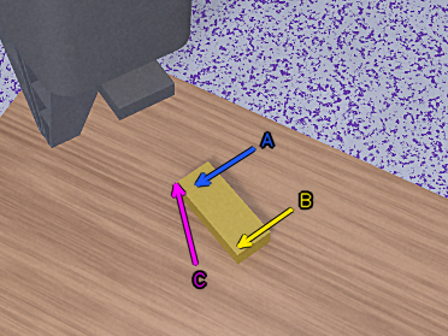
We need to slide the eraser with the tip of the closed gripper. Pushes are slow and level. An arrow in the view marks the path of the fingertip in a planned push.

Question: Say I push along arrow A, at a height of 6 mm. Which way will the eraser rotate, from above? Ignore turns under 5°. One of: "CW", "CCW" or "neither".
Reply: CCW
